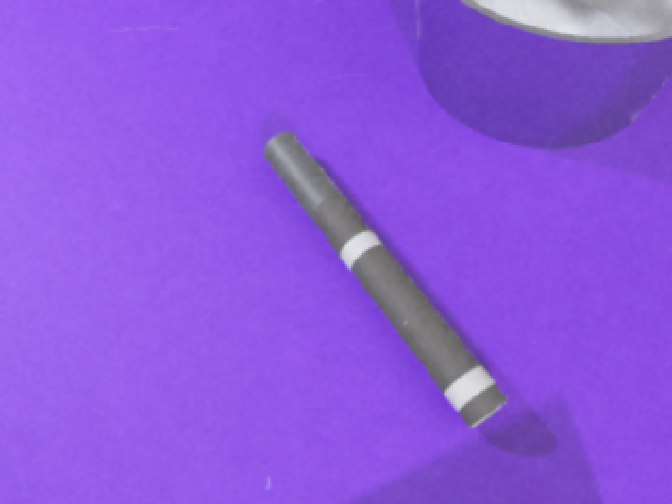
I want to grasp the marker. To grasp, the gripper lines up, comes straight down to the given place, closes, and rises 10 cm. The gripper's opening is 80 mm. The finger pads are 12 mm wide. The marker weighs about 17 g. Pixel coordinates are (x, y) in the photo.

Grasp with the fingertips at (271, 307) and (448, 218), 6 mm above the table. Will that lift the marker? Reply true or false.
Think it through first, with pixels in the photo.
Way in: clear.
The fingers overlap it by 10 mm from their tips.
Width at the pads: 16 mm
Once gripped, the pads press on it head-on.
Weight: about 17 g
Center of mass: (370, 262), 3 mm horizontally from the middle of where it's gripped
The pads can hold that.
Answer: true
